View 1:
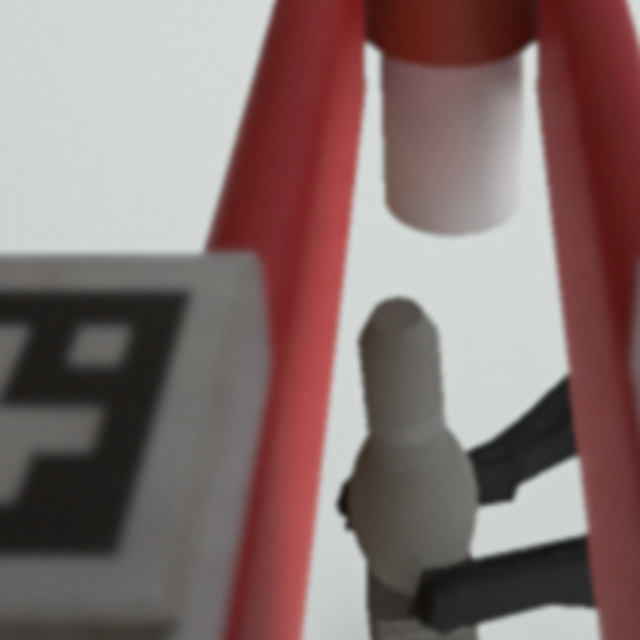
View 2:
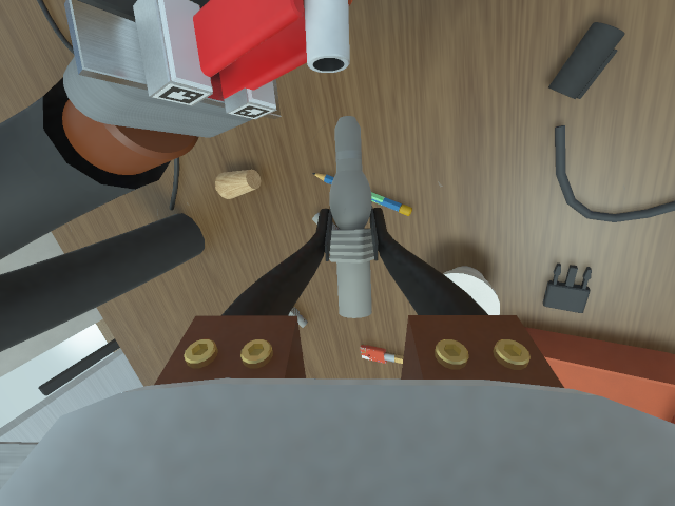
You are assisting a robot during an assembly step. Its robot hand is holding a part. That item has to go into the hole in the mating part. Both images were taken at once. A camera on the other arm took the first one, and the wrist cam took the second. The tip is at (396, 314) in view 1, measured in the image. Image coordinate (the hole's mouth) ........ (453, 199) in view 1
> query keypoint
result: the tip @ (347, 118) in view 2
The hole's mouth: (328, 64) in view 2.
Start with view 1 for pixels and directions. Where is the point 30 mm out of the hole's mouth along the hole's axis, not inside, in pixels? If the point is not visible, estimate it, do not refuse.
(455, 441)

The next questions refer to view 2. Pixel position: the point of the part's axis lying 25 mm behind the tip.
(350, 194)

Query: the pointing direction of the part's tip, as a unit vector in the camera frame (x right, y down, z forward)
[-0.05, -0.99, -0.10]

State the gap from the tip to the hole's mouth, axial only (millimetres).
15.4

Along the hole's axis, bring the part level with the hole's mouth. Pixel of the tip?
(345, 68)

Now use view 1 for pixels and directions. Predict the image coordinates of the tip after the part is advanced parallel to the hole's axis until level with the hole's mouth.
(392, 186)

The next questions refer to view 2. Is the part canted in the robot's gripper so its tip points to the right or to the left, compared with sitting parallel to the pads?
Left

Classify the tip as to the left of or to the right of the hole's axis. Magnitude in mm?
5.4 mm right

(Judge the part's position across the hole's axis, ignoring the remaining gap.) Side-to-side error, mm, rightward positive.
5.4 mm

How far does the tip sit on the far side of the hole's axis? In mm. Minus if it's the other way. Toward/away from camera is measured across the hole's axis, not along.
3.4

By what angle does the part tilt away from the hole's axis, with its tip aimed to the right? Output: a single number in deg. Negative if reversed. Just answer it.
-1

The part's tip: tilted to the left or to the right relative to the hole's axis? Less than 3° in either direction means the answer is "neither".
neither

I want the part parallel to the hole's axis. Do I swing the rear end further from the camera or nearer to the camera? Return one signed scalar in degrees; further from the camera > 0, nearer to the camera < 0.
4

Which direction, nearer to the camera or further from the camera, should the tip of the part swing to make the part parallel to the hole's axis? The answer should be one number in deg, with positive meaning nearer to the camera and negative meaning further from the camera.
4

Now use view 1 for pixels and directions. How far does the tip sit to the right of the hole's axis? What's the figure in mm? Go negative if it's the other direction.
-5.9

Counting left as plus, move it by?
-5.9 mm
